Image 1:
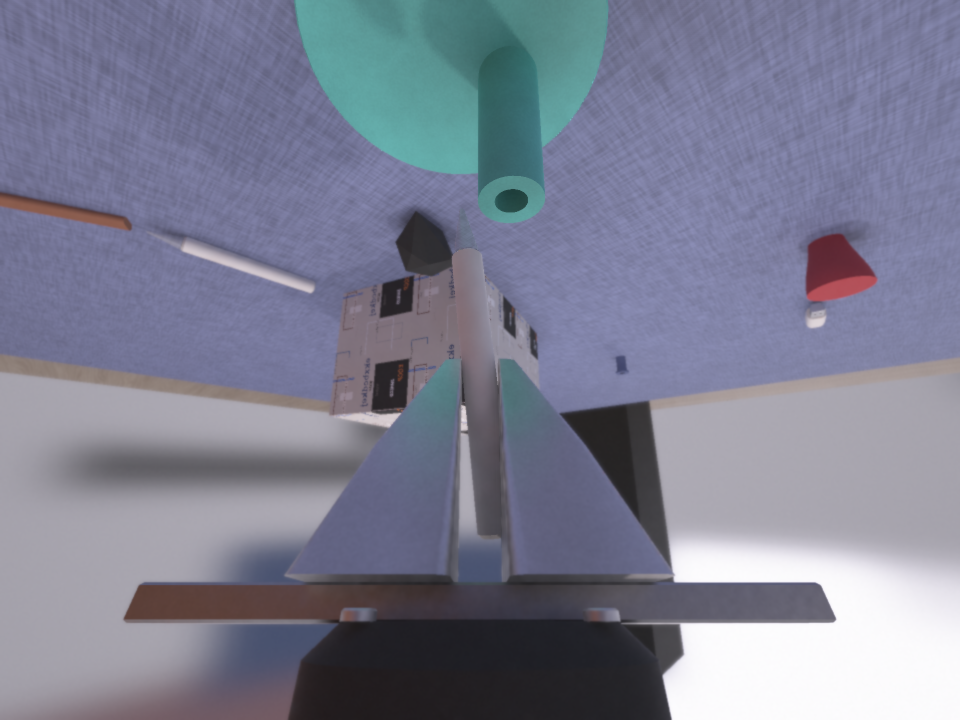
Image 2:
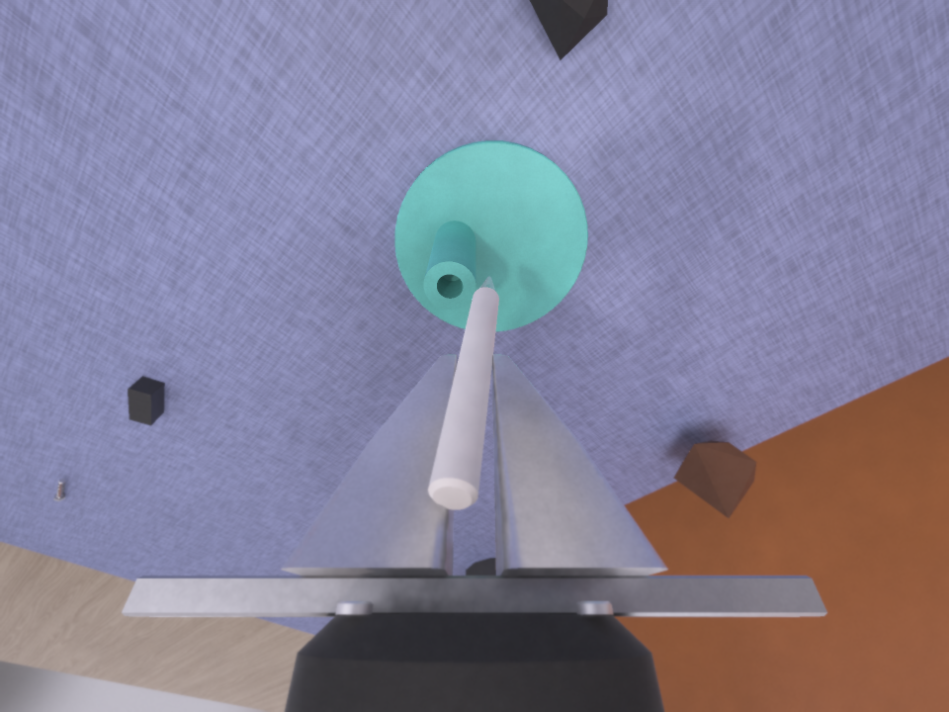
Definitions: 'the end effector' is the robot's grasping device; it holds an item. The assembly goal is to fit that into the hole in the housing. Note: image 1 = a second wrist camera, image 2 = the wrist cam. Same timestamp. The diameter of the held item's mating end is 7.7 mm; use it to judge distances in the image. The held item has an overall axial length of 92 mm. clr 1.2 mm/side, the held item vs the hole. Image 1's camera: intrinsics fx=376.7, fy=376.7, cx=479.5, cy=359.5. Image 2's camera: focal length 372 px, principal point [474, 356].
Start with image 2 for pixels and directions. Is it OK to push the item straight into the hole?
No. Swing the item's rear end 6° to the right, pivoting on its leading end. Shift the item 15 mm to the left and 4 mm further from the camera. Then guide it straight in.
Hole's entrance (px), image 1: [511, 201]
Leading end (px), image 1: [461, 210]
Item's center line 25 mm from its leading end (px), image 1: [469, 282]
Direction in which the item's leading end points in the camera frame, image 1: [-0.10, -0.95, 0.30]
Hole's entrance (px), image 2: [449, 286]
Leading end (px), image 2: [489, 278]
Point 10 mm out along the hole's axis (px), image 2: [448, 298]
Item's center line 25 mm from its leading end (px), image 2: [483, 311]
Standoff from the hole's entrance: 0 mm
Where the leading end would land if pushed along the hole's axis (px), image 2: [489, 278]
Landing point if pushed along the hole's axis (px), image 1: [461, 209]
